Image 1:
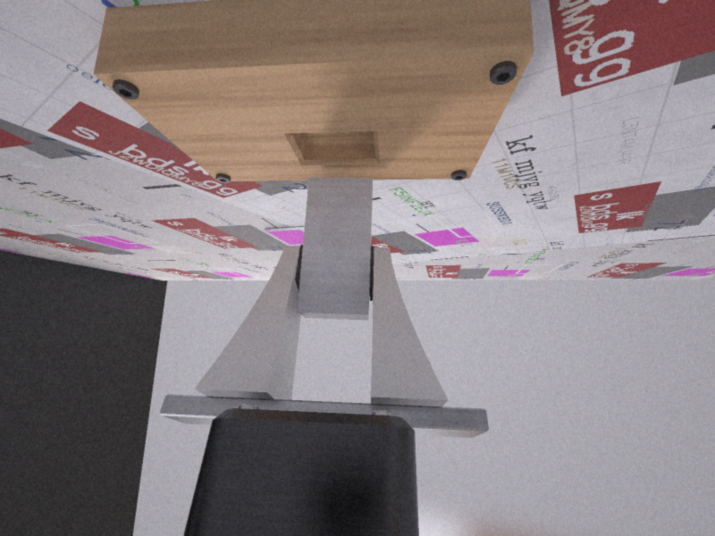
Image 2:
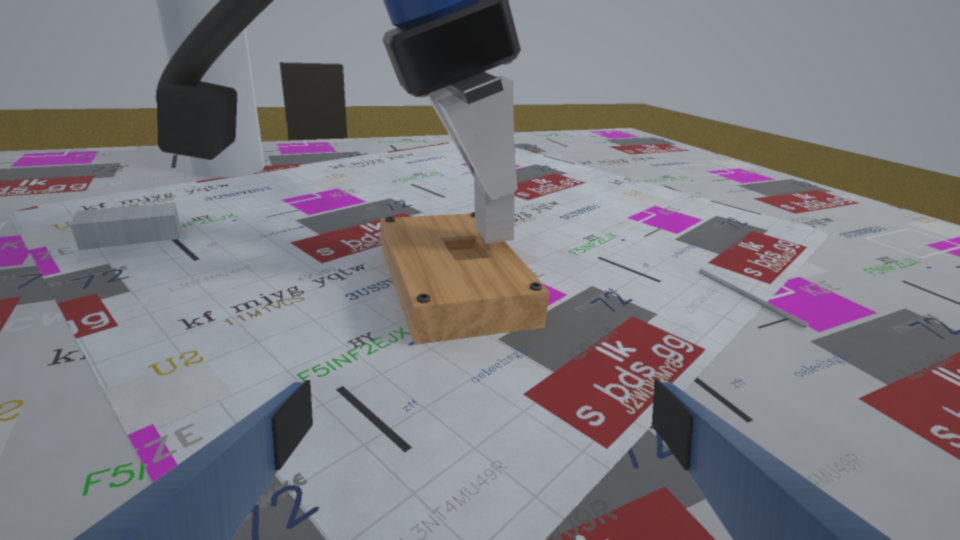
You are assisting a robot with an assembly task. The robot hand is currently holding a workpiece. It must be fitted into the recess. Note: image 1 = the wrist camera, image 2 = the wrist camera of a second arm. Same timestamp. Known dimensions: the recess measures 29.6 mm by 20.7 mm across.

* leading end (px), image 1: (342, 187)
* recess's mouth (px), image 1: (335, 150)
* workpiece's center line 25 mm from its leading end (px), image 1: (339, 243)
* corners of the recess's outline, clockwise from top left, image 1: (289, 135), (372, 133), (375, 162), (304, 163)
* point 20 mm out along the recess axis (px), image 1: (333, 199)
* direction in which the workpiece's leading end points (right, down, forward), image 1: [0.04, -0.96, 0.26]
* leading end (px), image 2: (493, 233)
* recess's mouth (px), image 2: (466, 247)
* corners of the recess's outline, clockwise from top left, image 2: (443, 238), (475, 236), (490, 256), (455, 259)
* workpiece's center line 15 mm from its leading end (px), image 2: (493, 209)
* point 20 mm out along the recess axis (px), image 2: (467, 215)
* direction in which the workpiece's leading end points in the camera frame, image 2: [0.02, 0.88, 0.48]
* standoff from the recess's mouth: 7.9 mm
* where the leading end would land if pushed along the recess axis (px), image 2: (493, 245)
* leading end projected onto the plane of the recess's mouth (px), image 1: (343, 170)
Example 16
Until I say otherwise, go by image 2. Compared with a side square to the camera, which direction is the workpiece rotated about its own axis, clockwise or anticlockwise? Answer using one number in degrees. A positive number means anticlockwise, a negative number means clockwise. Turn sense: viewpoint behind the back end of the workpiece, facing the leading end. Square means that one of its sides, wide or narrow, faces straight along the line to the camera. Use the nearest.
16
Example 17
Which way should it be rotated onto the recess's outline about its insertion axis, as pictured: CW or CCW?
CCW
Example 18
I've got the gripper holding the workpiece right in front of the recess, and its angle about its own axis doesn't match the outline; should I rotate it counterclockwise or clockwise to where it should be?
Rotate it 3° counterclockwise.
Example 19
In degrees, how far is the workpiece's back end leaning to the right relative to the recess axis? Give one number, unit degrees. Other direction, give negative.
-5
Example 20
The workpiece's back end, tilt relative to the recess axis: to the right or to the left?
left
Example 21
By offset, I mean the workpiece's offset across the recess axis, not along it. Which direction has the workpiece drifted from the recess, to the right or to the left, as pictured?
It has drifted to the right.
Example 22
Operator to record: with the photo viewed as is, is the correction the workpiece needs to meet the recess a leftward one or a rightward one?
Leftward
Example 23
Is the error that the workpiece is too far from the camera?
Yes
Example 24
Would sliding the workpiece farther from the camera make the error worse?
Yes
